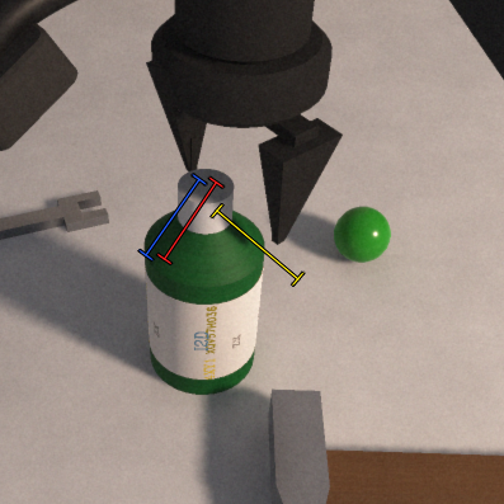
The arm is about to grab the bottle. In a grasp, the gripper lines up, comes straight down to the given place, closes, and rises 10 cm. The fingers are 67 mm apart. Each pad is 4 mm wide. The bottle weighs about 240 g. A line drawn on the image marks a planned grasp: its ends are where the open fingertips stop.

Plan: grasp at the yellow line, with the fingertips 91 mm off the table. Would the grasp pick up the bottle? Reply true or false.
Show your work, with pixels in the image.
Open fingertips: (217, 210) and (297, 278)
Way in: a finger hits the bottle at (214, 205).
Answer: false
